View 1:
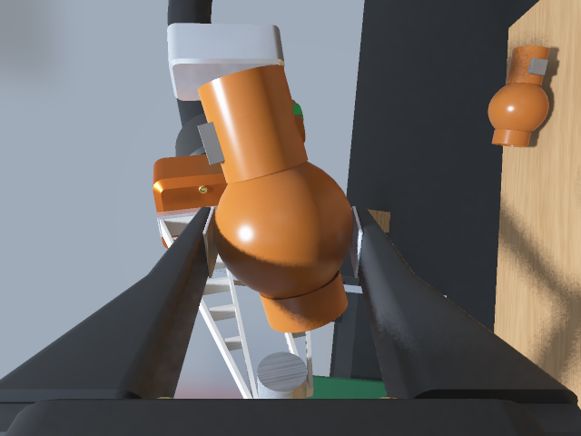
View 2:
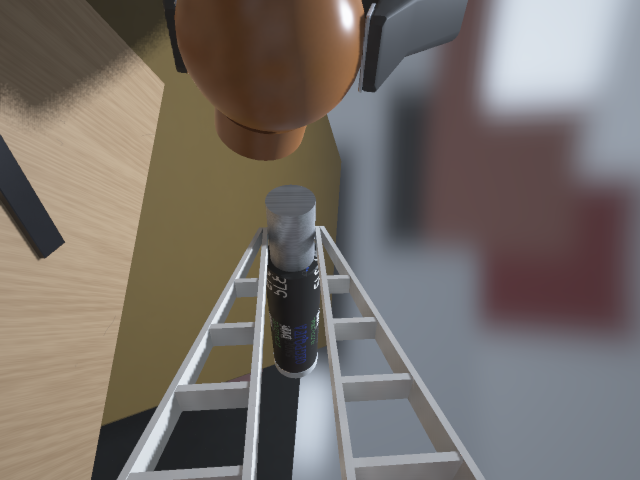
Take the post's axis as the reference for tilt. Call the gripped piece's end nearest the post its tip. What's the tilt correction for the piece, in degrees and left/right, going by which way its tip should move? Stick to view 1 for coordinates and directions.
15.8° left
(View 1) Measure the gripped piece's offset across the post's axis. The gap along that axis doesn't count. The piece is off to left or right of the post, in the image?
Right
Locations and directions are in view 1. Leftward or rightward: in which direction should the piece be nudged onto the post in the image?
Leftward
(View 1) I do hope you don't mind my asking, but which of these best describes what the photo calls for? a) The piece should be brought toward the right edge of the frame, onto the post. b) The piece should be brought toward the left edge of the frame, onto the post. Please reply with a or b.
b
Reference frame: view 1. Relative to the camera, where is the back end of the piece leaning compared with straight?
Away from the camera
